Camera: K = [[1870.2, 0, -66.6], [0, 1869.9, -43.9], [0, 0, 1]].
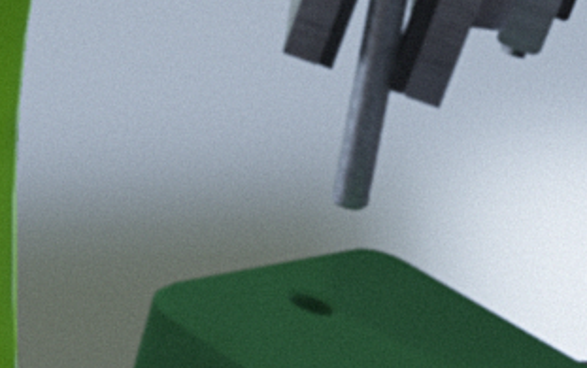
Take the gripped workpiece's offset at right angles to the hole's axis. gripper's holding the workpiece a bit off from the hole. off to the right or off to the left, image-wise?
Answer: to the right

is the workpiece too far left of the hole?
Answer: no

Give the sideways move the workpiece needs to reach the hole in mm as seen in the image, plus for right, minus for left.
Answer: -1 mm

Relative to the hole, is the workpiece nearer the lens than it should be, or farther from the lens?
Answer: Farther

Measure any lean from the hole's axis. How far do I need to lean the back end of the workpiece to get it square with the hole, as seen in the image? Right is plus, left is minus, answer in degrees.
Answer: 6°

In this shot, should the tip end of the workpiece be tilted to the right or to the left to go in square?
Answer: It should be tilted to the left.
